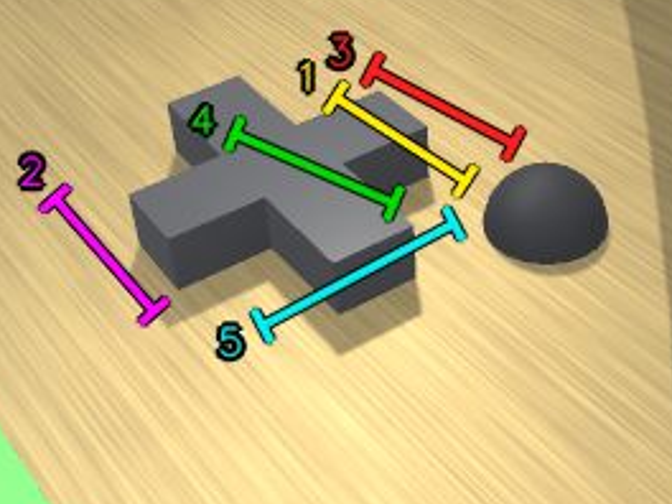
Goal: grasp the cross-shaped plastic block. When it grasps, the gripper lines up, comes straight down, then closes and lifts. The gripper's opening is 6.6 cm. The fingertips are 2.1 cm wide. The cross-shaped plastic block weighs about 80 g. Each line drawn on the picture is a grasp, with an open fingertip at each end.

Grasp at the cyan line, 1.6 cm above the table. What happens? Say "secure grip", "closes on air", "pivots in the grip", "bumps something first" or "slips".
secure grip
